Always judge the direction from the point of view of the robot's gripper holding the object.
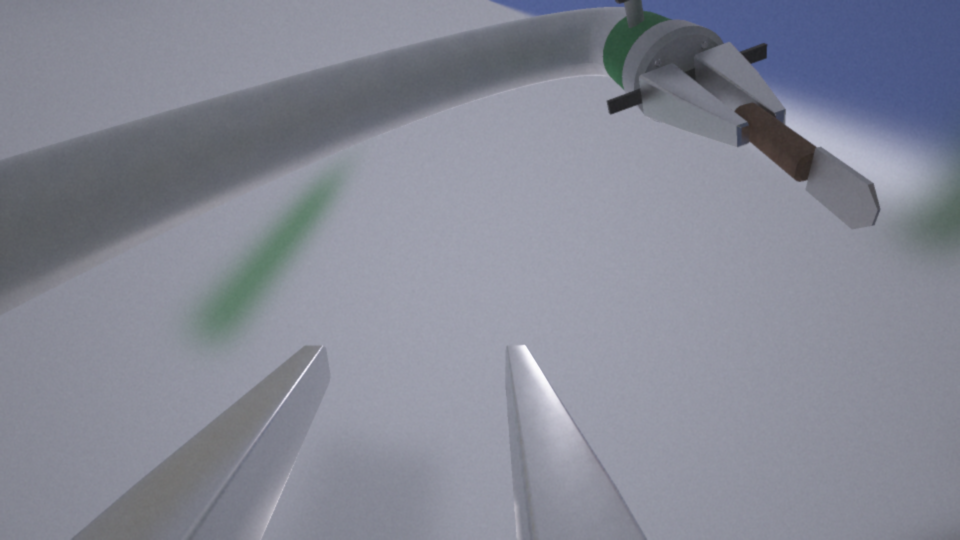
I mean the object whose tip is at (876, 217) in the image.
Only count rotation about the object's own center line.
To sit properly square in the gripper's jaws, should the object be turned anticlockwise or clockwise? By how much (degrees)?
5 degrees clockwise

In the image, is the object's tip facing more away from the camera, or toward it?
Toward
